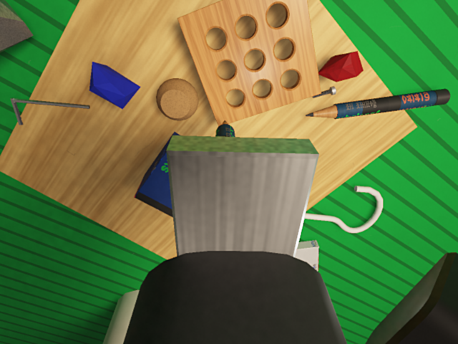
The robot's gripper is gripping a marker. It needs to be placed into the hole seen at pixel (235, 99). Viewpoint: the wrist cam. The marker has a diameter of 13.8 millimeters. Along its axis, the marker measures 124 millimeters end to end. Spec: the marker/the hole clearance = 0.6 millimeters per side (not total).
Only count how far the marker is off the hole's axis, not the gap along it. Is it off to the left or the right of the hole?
left
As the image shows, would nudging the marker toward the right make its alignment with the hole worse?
No
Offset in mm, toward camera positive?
-13.9 mm
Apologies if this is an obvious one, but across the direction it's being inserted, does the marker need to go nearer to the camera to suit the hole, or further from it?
nearer
